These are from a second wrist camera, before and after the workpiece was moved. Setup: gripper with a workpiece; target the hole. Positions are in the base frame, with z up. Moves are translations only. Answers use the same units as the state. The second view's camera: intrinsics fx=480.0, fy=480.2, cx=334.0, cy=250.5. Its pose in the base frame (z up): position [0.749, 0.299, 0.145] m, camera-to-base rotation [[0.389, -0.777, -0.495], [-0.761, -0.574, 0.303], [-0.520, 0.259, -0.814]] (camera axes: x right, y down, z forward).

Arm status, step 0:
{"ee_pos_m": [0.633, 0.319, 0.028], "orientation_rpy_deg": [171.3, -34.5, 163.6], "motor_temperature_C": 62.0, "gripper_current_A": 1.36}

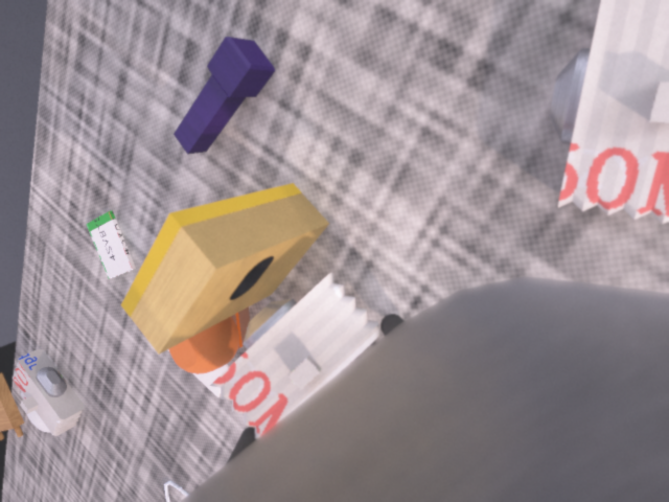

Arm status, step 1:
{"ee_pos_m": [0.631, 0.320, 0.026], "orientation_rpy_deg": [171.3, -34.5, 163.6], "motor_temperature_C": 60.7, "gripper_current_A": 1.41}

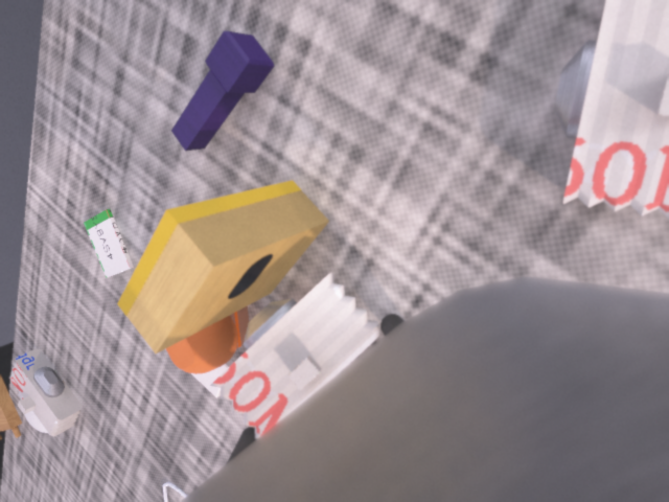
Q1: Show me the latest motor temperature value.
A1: 60.7 C
